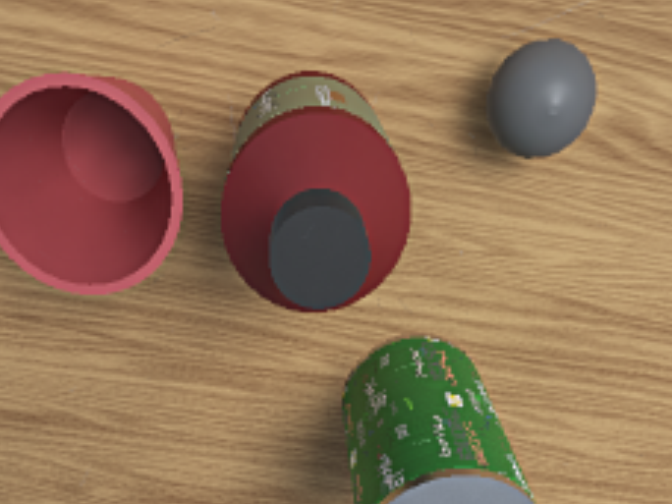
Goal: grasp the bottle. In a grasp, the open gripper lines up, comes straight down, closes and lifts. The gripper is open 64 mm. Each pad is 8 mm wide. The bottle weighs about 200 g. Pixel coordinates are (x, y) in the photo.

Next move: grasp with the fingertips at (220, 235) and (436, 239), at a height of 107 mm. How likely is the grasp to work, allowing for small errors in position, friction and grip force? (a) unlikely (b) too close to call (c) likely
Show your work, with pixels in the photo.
Way in: clear.
The fingers overlap it by 22 mm from their tips.
Width at the pads: 28 mm
Once gripped, the pads press on it about 20° from head-on.
Weight: about 200 g
Center of mass: (312, 190), 1 mm horizontally from the middle of where it's gripped
The pads can hold that.
Answer: c
